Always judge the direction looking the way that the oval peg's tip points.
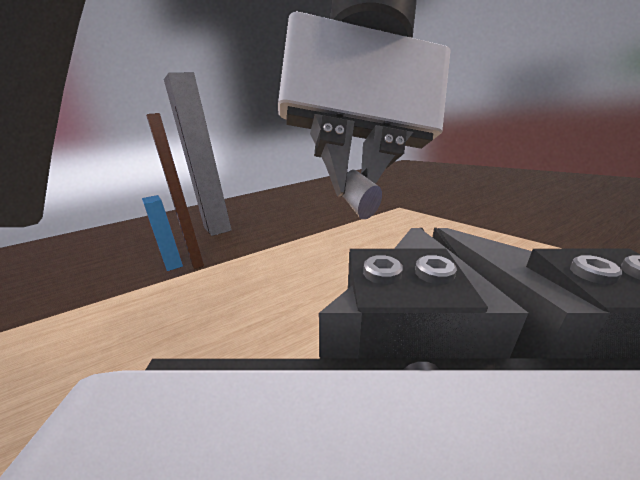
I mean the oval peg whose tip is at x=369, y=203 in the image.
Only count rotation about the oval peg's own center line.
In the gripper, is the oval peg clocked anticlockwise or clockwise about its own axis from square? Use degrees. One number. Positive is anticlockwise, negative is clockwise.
14

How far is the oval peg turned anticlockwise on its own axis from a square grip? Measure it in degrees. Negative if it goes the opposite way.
14
